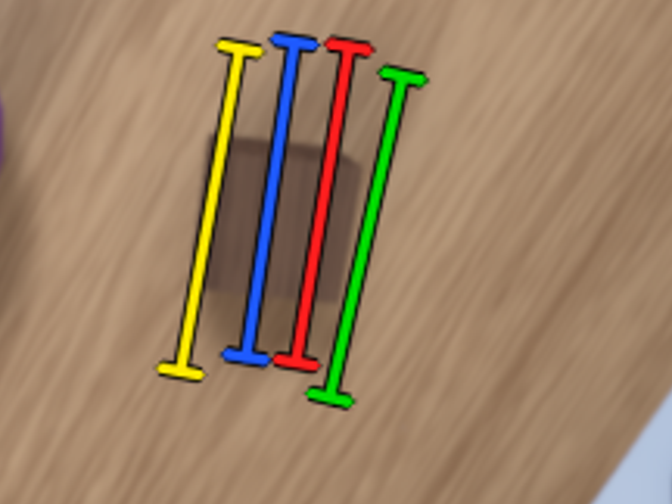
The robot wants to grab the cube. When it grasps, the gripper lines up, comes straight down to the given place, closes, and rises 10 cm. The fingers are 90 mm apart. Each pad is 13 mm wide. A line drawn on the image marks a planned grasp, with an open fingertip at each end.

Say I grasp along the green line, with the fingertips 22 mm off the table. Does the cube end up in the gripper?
No.
